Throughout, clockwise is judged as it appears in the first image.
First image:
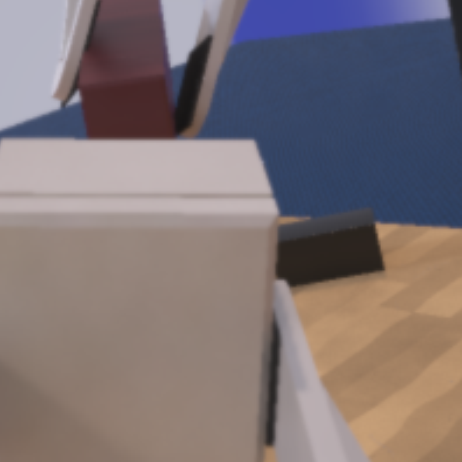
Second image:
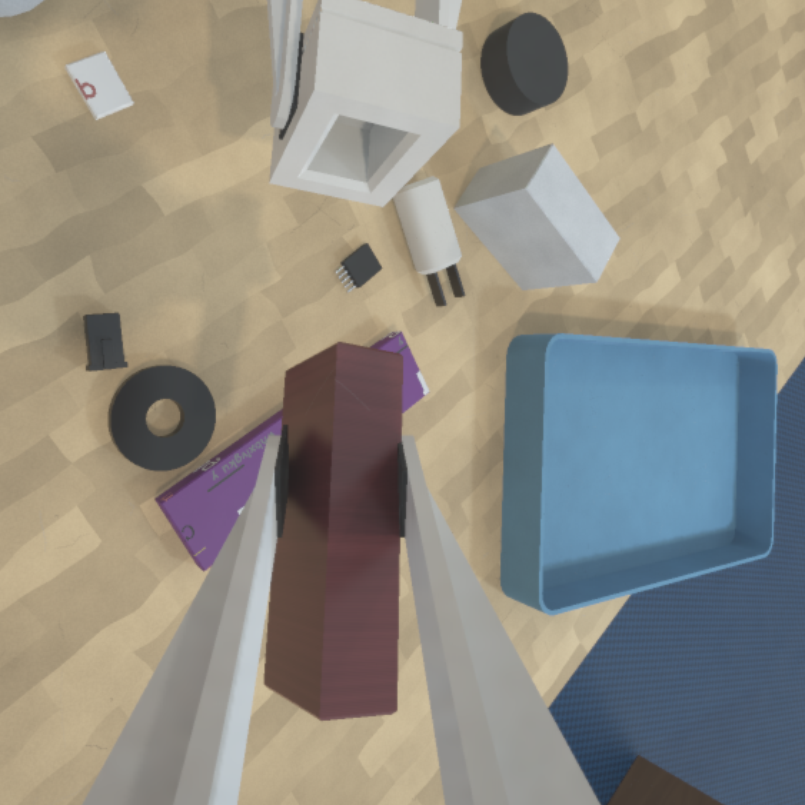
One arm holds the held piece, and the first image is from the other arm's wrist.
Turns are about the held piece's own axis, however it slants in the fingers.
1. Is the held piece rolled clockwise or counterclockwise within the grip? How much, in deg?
Counterclockwise, 27.4 deg
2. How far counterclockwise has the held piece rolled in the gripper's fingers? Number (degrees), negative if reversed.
27.4
